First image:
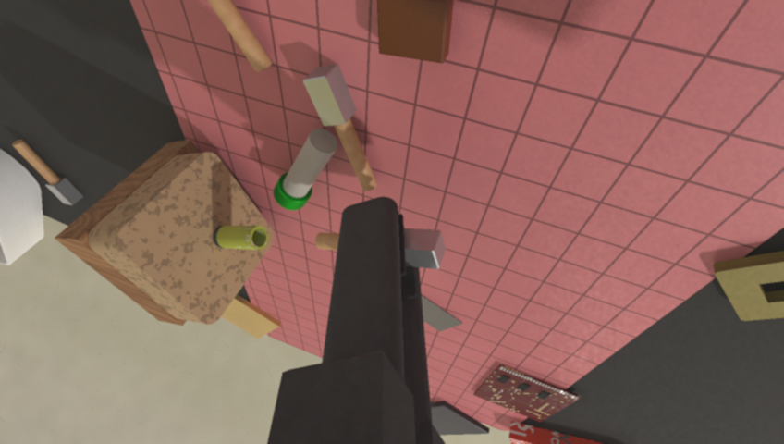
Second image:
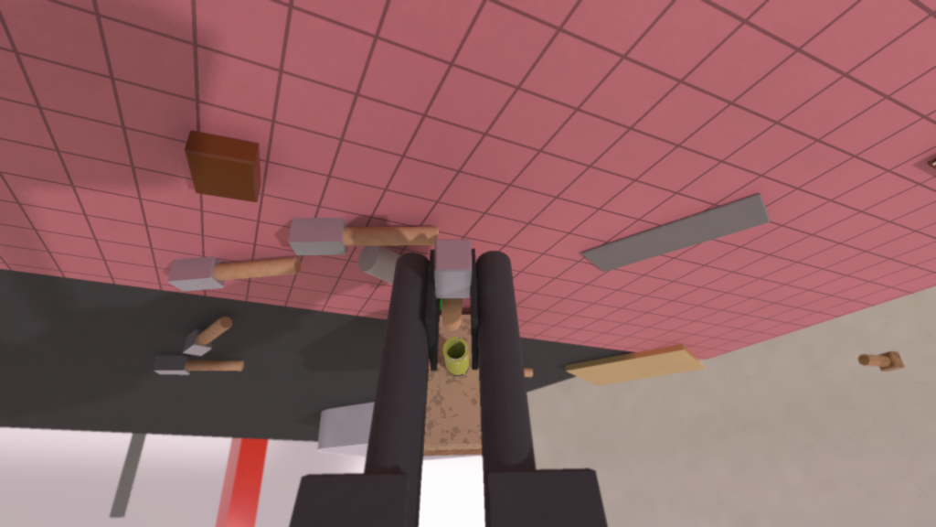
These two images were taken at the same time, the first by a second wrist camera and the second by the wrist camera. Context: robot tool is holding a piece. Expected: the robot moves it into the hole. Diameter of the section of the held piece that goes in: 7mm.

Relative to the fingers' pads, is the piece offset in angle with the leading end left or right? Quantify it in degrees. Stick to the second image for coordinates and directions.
left, 3°

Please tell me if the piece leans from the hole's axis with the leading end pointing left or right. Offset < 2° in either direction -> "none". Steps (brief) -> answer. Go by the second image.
Leading end at [451, 322]
50 mm back along its center line: [452, 261]
If it were straight, that would be at [443, 260]
The difference has a component of 9.1 px right
At about 3.54 px/mm, that's 9.1 / 3.54 = 2.6 mm
Its tail end leans asin(2.6 / 50) = 3° that way, so its leading end points left
=> left
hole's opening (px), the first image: [259, 237]
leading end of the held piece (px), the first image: [319, 240]
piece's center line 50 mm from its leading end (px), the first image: [429, 249]
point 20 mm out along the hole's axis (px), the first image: [291, 238]
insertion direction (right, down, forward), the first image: [-0.88, 0.00, 0.48]
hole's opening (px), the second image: [455, 349]
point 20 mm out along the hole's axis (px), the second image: [453, 334]
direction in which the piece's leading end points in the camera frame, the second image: [-0.04, 0.46, 0.89]
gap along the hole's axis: 36.2 mm
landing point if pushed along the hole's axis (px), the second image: [455, 350]
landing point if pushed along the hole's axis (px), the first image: [258, 238]

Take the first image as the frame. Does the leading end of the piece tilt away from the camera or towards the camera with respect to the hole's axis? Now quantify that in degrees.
towards, 2°
